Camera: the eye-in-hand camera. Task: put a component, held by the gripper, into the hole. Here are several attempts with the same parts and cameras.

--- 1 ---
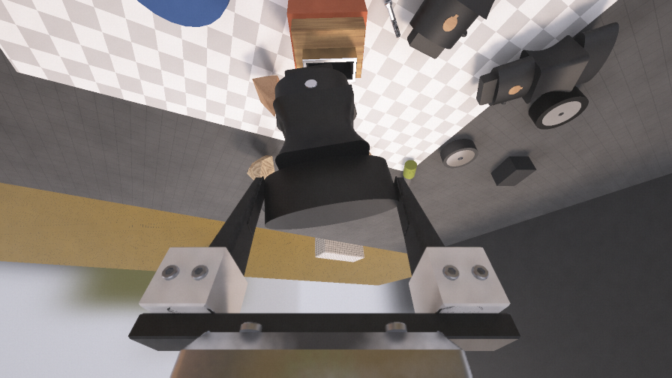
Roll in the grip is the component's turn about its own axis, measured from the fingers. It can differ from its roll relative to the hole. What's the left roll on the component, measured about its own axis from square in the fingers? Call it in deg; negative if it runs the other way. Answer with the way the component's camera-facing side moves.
3

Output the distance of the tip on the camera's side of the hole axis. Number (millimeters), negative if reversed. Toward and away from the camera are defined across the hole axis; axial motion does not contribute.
5.2

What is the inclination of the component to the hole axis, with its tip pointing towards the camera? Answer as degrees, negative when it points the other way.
0

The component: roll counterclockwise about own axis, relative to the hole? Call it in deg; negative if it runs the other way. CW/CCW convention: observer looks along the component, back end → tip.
3

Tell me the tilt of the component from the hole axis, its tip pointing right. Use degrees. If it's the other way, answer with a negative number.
-6

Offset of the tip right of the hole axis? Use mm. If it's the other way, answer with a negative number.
-13.5
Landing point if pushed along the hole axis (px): (309, 64)

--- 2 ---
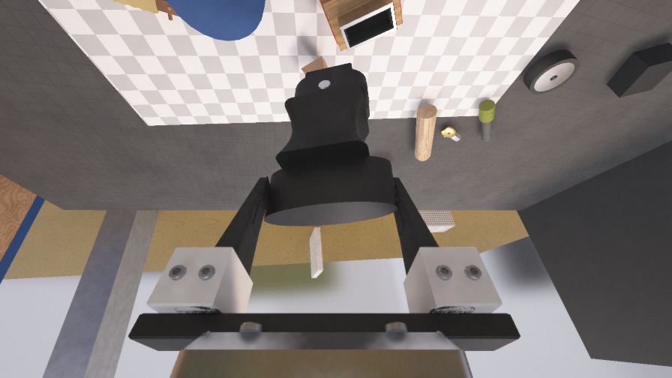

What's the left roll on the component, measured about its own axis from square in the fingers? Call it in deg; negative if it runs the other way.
13

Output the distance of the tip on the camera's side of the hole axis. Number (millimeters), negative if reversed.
-3.1

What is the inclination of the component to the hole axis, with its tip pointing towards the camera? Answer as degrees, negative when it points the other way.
-4

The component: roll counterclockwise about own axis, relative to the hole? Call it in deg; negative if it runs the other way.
-9

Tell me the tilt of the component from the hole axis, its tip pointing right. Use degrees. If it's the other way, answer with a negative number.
5

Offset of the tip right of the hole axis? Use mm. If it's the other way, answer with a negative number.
-30.3
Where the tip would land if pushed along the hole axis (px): (326, 47)

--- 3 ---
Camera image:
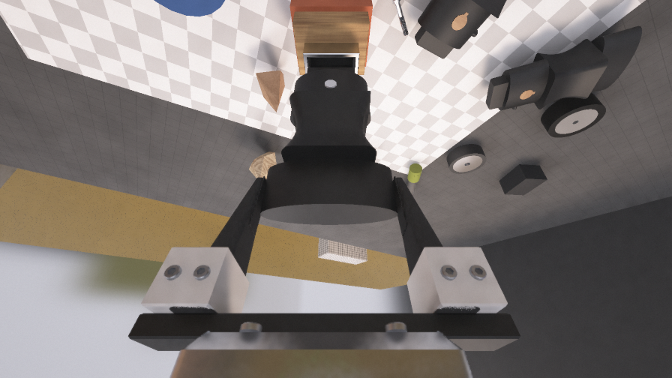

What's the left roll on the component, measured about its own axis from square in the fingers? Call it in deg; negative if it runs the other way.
0

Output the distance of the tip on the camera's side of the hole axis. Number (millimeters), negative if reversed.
0.0

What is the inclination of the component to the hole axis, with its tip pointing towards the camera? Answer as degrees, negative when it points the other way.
0

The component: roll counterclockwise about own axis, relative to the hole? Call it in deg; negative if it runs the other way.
0

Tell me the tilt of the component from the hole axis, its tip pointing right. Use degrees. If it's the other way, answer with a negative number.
0

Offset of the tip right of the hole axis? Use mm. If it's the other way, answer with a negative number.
0.0
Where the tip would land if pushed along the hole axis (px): (331, 67)

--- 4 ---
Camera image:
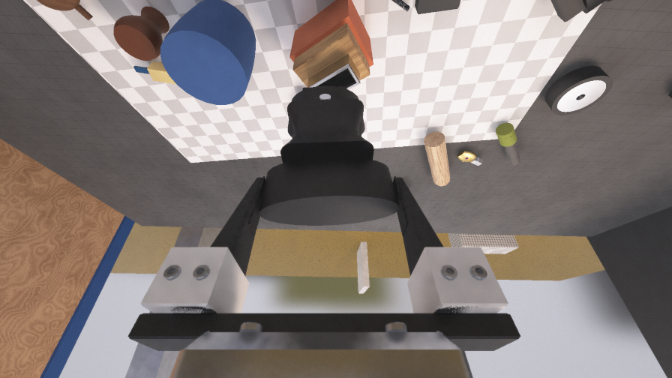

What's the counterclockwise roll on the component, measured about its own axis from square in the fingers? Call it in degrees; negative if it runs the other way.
0

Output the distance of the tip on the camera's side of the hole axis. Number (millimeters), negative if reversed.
4.3

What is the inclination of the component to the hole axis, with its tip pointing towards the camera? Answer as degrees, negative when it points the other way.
-9

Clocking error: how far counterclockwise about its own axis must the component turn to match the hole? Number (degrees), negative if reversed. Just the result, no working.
32

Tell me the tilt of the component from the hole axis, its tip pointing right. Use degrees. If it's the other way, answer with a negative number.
-3

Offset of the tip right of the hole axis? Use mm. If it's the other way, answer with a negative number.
-5.9
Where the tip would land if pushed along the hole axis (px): (325, 80)

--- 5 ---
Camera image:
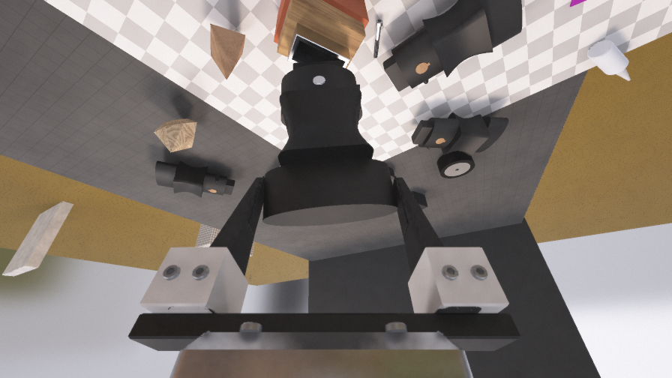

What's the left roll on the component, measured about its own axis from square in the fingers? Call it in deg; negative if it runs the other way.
0

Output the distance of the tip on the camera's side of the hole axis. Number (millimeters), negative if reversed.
-2.0

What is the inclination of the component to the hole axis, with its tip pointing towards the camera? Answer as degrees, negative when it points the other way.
1

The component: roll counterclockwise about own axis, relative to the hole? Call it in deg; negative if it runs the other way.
27

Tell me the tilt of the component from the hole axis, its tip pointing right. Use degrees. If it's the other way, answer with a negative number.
-3

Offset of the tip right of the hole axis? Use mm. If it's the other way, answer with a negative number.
-0.9
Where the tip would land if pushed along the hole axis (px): (317, 63)

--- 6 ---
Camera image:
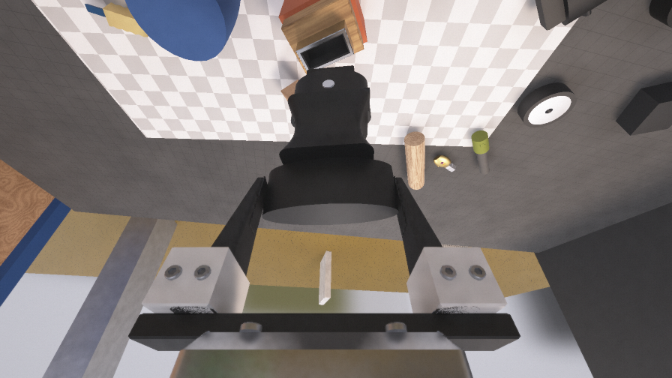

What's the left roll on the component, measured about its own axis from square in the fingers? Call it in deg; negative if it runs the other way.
6

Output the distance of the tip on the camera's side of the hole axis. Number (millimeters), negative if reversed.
-3.3

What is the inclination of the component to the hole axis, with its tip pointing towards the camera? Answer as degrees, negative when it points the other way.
3

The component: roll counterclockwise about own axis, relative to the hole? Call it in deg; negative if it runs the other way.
-18

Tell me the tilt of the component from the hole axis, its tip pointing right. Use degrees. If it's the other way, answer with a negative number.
-1

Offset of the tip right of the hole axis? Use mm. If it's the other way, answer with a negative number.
4.7
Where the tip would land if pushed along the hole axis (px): (331, 58)

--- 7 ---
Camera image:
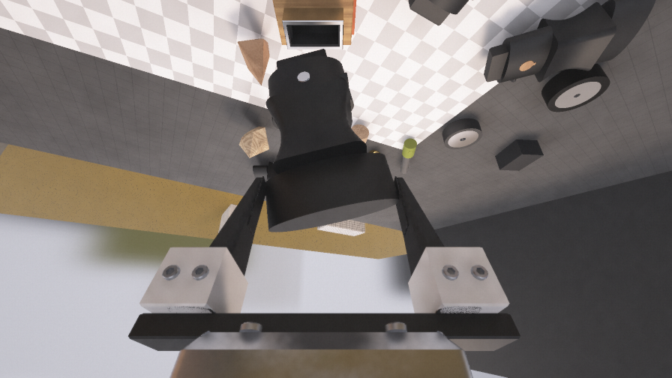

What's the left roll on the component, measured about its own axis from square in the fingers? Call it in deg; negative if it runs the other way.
8

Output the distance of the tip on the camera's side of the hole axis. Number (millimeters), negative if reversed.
-6.4

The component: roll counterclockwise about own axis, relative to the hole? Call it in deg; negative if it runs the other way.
8

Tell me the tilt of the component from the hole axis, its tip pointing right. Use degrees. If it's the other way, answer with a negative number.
-11

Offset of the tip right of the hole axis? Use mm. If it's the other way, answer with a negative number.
-5.6
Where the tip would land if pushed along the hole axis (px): (304, 44)

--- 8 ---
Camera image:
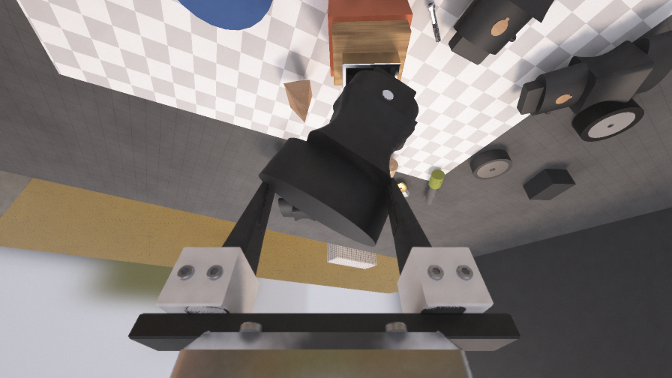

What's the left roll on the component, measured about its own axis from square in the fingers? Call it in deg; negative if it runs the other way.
-19

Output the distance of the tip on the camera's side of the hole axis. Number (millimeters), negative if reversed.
-4.3

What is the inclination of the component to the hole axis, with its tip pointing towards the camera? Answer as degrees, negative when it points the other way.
-9

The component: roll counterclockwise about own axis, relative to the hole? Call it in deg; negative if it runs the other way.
-20

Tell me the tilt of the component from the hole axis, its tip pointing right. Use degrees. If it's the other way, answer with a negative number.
25

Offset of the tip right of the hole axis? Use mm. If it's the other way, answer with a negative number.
12.6
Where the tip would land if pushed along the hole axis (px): (391, 77)
